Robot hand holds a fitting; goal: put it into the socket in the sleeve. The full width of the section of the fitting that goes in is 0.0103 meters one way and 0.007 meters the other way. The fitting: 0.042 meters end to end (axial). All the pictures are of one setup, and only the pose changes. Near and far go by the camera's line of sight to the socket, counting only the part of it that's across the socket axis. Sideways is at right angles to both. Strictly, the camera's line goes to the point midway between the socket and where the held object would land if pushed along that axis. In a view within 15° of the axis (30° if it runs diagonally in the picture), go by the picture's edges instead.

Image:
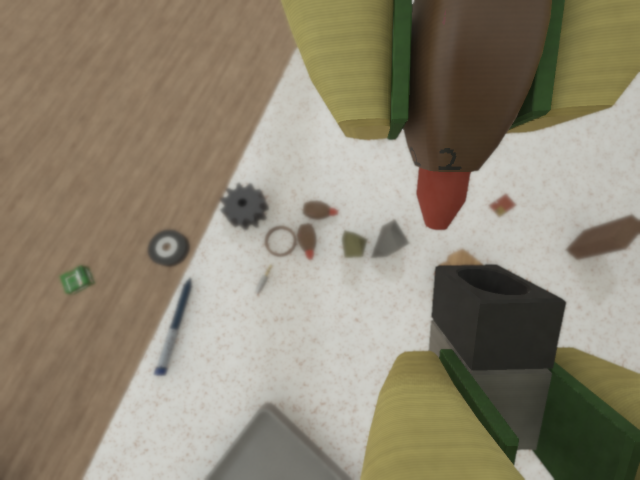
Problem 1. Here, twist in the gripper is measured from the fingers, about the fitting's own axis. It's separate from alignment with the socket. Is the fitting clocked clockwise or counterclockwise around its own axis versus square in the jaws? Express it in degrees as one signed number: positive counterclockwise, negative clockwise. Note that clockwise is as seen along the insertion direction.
9
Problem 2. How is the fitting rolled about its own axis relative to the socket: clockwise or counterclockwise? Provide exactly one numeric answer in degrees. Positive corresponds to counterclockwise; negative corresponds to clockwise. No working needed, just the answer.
-2
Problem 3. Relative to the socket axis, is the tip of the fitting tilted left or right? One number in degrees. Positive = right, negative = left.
-3
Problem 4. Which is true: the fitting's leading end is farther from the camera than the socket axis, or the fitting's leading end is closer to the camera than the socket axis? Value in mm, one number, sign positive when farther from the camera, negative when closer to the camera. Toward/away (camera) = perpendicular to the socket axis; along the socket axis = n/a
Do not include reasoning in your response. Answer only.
1.6
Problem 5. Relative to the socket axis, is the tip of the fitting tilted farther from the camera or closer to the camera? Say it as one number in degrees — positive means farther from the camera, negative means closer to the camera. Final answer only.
5

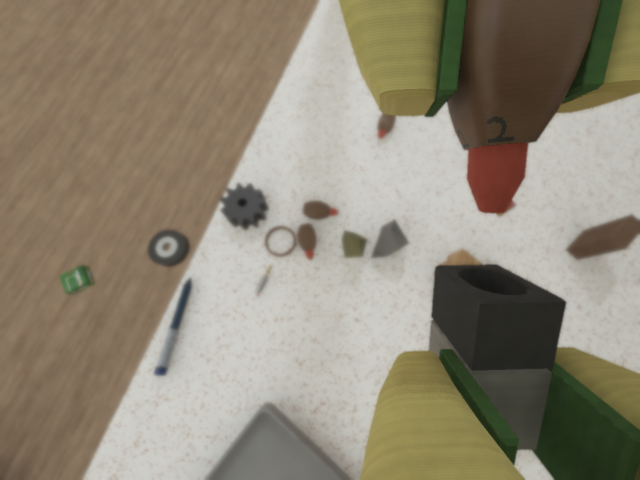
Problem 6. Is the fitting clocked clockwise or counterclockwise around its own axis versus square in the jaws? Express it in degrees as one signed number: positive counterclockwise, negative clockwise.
0
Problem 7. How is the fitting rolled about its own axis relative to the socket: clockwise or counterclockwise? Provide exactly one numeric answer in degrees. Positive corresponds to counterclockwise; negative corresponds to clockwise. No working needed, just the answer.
-13
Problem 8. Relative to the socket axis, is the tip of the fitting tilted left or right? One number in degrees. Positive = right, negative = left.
3
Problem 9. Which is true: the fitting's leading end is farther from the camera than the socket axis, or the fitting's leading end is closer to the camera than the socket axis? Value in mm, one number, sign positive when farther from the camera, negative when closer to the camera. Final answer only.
2.1

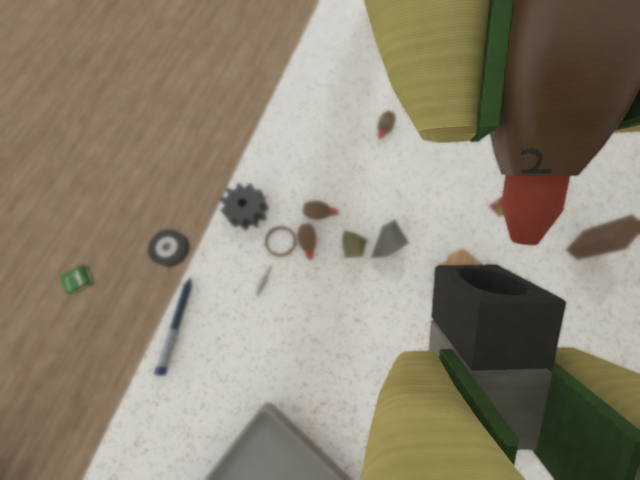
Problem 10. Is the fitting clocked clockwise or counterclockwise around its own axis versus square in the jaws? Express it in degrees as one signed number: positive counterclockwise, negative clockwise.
0
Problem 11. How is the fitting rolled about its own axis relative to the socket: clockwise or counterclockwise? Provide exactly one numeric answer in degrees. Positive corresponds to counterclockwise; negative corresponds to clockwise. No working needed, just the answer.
-23
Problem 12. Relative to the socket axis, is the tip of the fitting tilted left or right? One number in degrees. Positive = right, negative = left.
-1
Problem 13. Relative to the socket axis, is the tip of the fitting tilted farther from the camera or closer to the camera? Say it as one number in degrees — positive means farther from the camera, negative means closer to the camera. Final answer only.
0

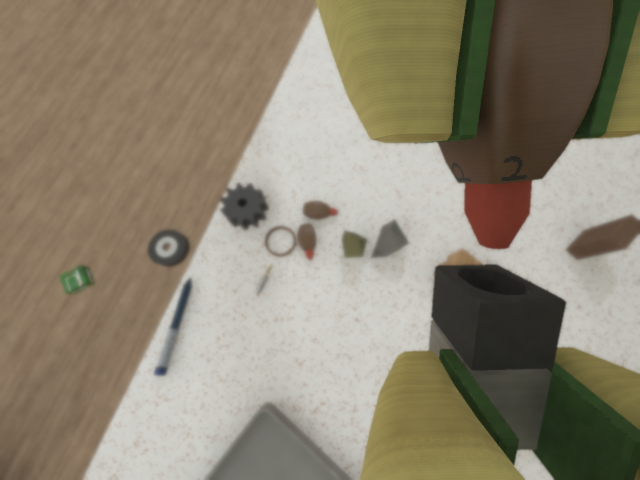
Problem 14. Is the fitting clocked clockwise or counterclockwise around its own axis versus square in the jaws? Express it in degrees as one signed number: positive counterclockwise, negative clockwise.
0
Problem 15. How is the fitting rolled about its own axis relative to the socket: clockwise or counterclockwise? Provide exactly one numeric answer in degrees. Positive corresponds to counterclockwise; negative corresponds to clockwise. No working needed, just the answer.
2
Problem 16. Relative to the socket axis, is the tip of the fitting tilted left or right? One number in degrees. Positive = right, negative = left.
5
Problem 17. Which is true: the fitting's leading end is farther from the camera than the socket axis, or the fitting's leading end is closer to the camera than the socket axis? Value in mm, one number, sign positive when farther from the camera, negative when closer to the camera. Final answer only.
-0.3
